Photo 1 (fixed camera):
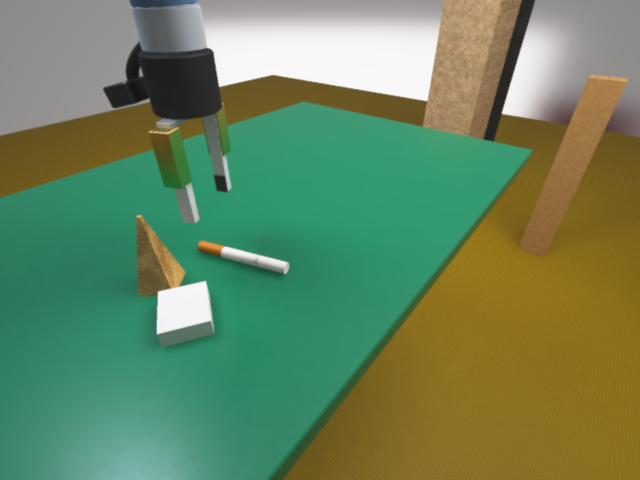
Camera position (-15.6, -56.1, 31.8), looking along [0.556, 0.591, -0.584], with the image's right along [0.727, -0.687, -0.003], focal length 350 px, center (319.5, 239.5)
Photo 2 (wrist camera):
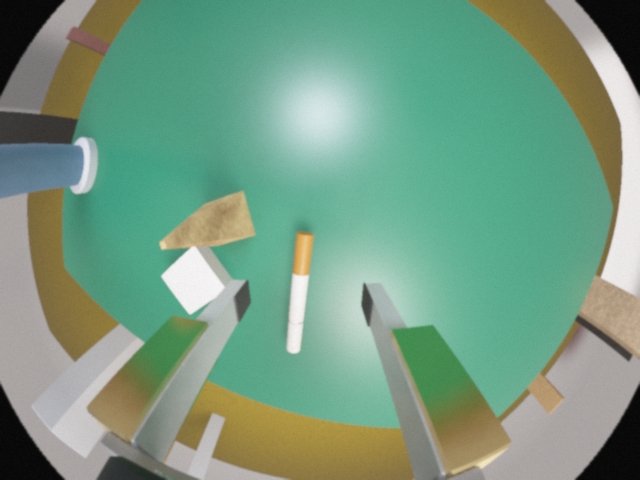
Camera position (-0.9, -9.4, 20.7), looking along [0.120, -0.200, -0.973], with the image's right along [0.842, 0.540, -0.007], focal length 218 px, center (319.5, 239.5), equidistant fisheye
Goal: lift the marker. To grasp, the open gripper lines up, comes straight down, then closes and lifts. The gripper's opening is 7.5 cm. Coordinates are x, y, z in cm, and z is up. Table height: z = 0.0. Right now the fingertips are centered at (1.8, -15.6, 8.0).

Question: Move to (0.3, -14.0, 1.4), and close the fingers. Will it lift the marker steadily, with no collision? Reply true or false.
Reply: false

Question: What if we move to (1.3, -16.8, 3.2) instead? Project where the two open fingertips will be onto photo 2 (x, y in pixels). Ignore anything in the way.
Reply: (255, 274) and (339, 276)

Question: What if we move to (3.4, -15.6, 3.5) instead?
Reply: (281, 277) and (367, 278)
